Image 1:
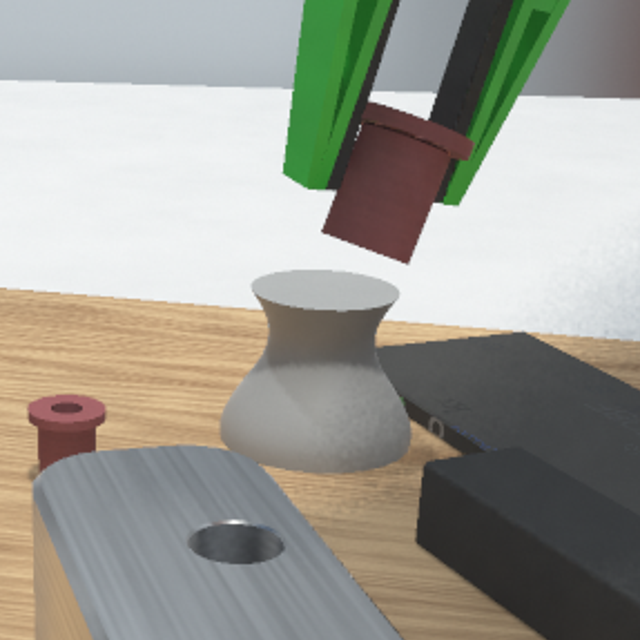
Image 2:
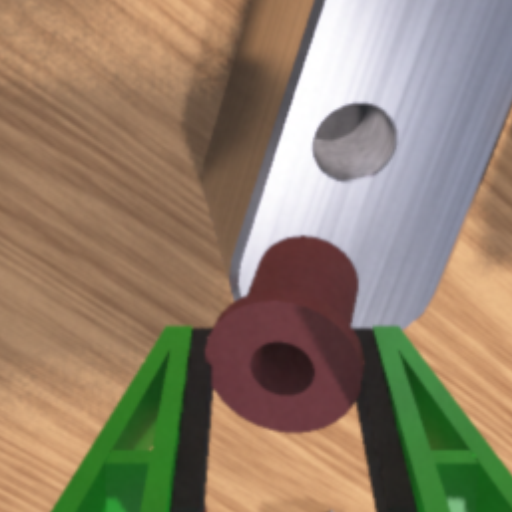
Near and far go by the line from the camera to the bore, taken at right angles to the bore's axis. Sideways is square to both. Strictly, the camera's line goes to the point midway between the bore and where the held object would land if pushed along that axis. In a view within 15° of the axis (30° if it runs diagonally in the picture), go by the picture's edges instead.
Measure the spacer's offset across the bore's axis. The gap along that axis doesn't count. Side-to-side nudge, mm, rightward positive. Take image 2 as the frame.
13.5 mm
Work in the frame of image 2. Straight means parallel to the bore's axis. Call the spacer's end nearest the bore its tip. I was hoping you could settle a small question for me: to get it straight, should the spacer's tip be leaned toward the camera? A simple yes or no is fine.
Yes
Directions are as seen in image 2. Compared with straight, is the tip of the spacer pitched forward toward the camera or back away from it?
The tip is pitched back away from the camera.
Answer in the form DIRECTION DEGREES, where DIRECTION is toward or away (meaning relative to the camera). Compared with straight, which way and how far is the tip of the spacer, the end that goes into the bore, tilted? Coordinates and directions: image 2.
away 10
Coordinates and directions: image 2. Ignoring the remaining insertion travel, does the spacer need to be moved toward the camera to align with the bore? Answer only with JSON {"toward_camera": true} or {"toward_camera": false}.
{"toward_camera": false}
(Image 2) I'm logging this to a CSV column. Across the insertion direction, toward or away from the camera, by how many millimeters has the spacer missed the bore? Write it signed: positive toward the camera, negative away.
8.5
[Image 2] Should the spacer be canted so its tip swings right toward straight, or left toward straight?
Left
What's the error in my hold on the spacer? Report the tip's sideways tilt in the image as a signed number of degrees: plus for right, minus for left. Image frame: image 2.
19°
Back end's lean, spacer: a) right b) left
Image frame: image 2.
b
